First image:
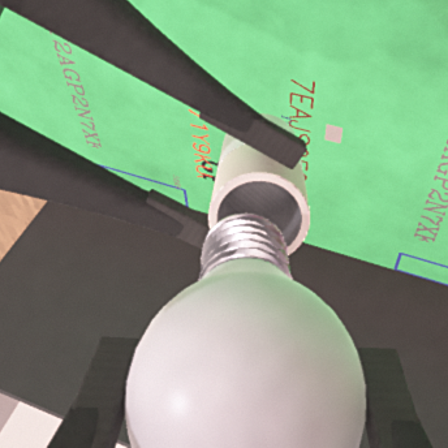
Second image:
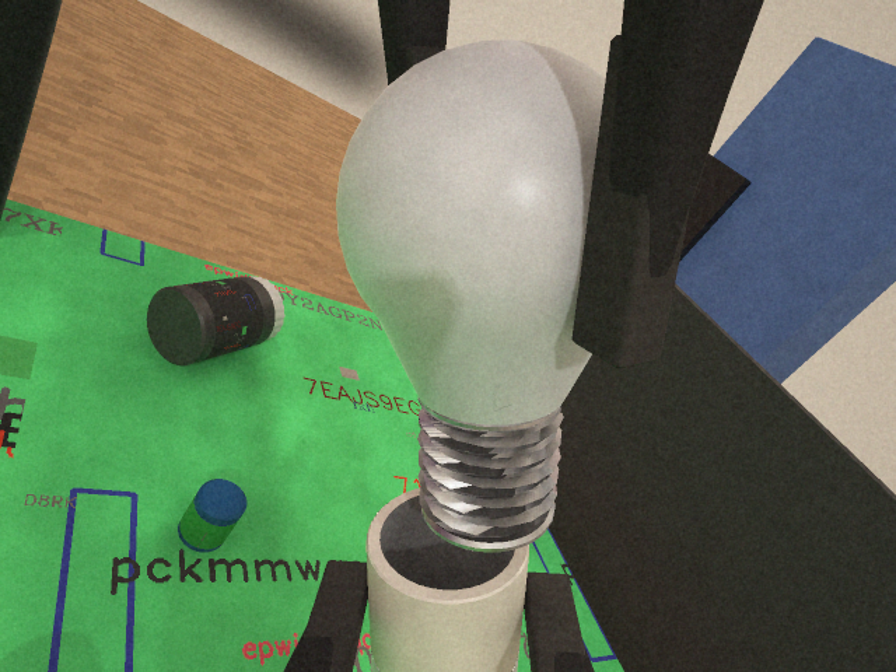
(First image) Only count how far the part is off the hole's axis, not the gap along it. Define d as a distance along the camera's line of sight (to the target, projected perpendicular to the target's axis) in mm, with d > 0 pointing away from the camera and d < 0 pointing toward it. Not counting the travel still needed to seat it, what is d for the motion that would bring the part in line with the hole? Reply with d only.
-6.0

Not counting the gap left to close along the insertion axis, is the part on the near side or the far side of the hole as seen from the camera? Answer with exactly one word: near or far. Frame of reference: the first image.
far

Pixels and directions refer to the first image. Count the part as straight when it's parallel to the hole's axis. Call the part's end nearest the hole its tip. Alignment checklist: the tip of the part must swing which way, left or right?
right

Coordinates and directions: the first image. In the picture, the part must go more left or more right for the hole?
More right

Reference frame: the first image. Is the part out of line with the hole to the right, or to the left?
left
